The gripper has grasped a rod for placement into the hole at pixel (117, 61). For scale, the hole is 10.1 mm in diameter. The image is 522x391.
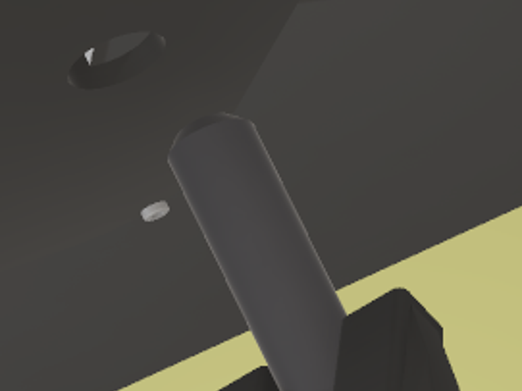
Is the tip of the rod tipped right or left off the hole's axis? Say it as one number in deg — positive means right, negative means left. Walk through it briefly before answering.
Tip at (204, 129)
30 mm back along its center line: (328, 382)
If it were straight, that would be at (337, 379)
The difference has a component of 9.7 px left
At about 9.47 px/mm, that's 9.7 / 9.47 = 1.0 mm
Its rear end leans asin(1.0 / 30) = 2° that way, so its tip points right
Answer: 2

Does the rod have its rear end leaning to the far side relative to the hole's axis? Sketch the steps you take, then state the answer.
If it were straight, the rod would be seen about 72° from end-on
It's seen about 69° from end-on
Its rear end leans 72 - 69 = 3° to the near side, so its tip points to the far side
Answer: no

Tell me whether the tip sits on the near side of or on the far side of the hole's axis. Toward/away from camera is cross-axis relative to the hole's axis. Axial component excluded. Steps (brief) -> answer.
Tip at (204, 129), hole at (117, 61)
Gap along the axis ≈ 7.3 mm
Pushed straight in, it lands at (171, 67)
Its miss has a component of 27.7 px to the far side
Scale that way ≈ 4.04 px/mm
Offset = 27.7 / 4.04 = 6.9 mm
Answer: far side
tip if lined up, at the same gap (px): (153, 128)
